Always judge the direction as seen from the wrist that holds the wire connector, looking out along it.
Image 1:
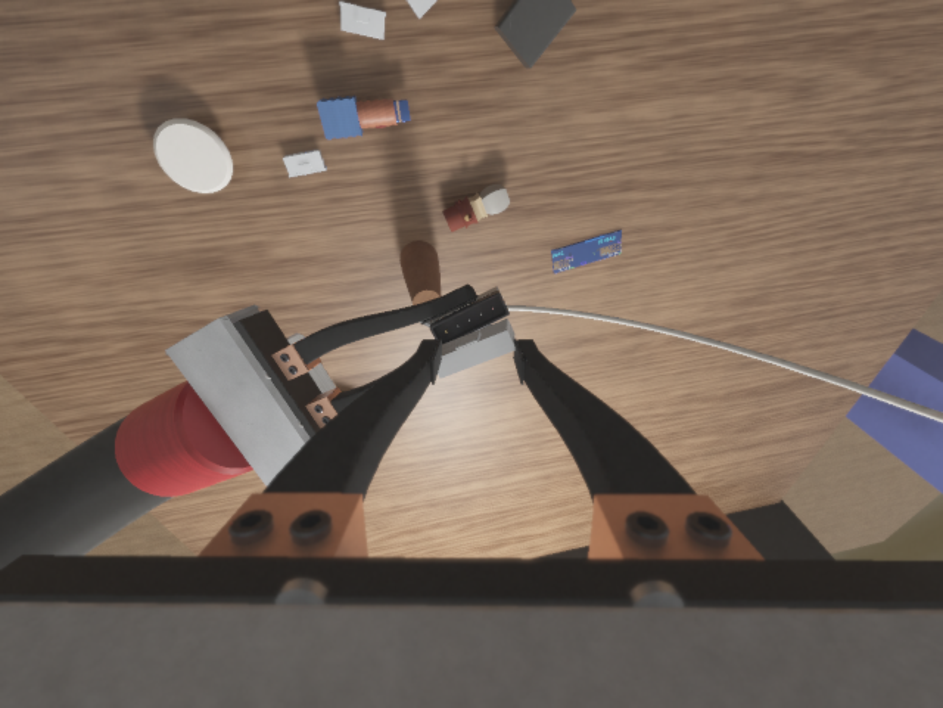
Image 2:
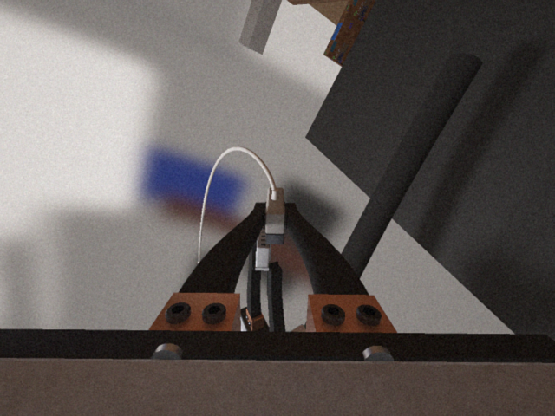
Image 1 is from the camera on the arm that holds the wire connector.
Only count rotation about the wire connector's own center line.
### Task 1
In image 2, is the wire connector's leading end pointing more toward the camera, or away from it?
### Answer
toward
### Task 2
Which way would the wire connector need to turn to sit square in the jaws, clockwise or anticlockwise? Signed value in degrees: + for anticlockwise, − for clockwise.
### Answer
-25
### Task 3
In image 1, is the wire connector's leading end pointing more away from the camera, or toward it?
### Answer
away
